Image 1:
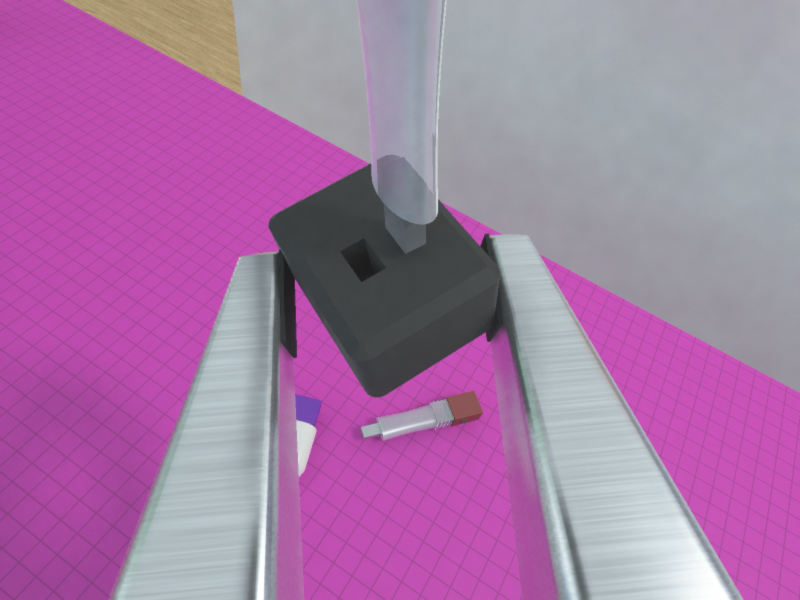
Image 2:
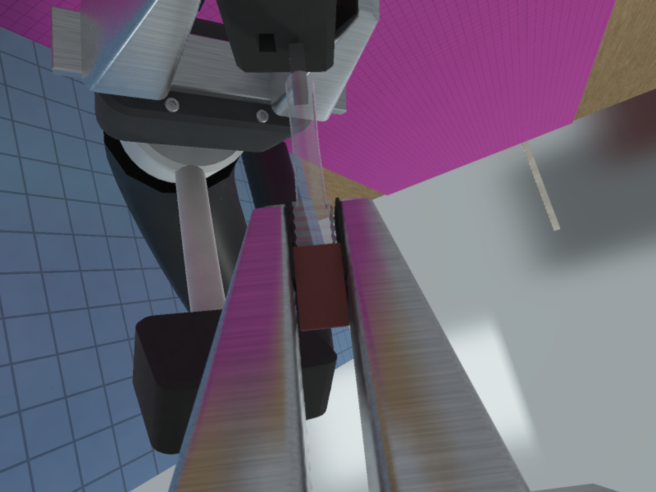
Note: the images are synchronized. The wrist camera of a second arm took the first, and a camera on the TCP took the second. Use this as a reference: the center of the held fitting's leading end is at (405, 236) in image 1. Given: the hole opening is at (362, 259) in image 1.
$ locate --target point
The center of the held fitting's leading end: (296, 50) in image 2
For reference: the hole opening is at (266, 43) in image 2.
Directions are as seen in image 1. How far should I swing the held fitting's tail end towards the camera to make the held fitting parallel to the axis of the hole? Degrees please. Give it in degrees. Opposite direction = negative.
+2
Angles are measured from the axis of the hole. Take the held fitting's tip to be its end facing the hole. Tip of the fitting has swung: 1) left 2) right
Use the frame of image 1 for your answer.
1
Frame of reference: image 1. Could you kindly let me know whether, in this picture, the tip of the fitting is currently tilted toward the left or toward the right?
The tip is tilted toward the left.
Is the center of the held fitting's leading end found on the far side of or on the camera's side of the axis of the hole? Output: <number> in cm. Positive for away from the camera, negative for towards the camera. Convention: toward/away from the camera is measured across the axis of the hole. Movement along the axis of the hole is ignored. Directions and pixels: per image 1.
+0.16
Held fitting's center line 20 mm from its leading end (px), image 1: (402, 134)
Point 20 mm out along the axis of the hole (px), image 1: (337, 170)
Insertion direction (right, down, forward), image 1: [0.10, 0.48, 0.87]
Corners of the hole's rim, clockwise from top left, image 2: (255, 33), (273, 33), (276, 52), (259, 52)
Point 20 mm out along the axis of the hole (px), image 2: (265, 117)
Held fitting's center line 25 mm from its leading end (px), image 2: (305, 143)
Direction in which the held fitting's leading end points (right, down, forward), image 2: [-0.10, -0.98, 0.19]
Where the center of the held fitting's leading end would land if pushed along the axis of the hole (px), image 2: (296, 45)
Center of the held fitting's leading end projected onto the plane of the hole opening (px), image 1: (406, 241)
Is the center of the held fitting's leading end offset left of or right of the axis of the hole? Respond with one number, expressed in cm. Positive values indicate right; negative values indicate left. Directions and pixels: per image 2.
+0.74
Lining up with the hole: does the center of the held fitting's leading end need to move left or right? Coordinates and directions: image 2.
Left
